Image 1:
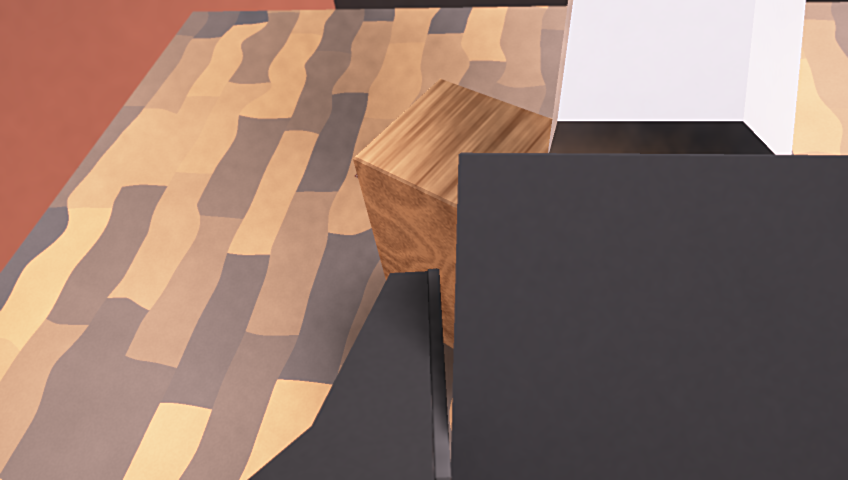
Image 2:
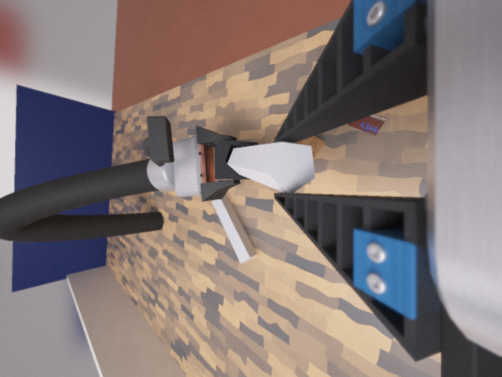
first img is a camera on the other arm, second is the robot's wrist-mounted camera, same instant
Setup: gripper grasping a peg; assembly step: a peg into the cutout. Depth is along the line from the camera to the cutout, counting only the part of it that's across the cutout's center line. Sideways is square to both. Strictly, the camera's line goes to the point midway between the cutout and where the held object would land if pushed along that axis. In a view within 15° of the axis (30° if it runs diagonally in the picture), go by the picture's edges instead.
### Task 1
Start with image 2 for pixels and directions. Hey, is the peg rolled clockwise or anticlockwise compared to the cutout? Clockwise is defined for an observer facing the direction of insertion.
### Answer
Clockwise
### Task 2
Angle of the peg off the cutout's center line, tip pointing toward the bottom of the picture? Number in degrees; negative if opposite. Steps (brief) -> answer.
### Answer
Tip at [240, 160]
50 mm back along its center line: [251, 162]
If it were straight, that would be at [251, 156]
The difference has a component of 5.0 px toward the bottom of the picture
At about 0.91 px/mm, that's 5.0 / 0.91 = 5.5 mm
Its tail end leans asin(5.5 / 50) = 6° that way, so its tip points toward the top of the picture
Answer: -6
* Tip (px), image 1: [654, 154]
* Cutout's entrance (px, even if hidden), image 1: [620, 201]
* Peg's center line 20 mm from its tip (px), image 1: [669, 26]
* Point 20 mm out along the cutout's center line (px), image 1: [619, 70]
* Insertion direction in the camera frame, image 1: [-0.03, 0.99, -0.11]
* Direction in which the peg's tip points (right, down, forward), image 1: [-0.15, 0.98, -0.09]
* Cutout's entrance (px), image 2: [239, 157]
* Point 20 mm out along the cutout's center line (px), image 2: [243, 155]
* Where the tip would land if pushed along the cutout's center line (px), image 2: [239, 161]
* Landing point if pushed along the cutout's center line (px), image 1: [655, 201]
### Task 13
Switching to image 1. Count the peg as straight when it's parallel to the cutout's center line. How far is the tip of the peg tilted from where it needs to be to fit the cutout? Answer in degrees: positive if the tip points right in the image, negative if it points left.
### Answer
-7°
